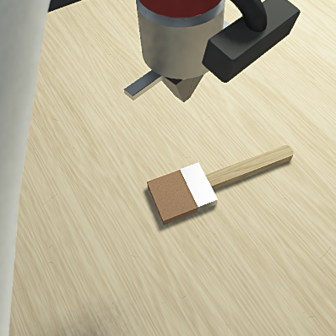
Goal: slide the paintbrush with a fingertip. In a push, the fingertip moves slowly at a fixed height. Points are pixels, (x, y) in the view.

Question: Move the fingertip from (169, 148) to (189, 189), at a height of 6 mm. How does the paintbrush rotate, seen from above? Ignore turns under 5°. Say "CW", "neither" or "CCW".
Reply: CCW
